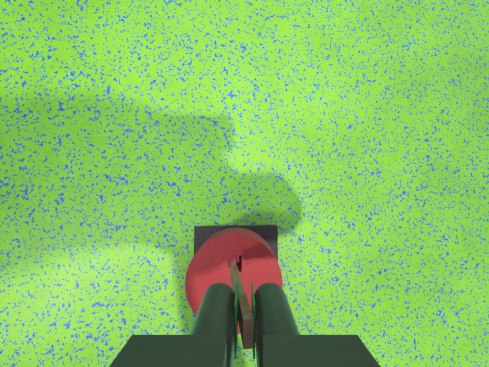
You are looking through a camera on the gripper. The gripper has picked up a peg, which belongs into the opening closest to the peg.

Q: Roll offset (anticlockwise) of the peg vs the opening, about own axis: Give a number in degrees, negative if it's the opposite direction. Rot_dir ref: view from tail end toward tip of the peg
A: 0

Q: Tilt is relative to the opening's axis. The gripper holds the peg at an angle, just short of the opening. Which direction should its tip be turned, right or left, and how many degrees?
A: Right, 8 degrees

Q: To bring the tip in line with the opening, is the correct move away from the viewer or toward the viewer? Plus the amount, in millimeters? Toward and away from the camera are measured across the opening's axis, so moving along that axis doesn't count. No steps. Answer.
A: 0 mm
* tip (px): [233, 270]
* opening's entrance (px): [238, 263]
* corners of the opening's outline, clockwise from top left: [235, 256], [241, 256], [241, 271], [235, 271]
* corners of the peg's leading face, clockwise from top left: [230, 262], [236, 261], [235, 277], [230, 278]
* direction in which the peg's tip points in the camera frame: [-0.14, 0.06, 0.99]
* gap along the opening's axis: 12 mm
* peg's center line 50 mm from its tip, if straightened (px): [226, 316]
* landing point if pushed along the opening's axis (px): [234, 263]
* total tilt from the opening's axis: 8 degrees
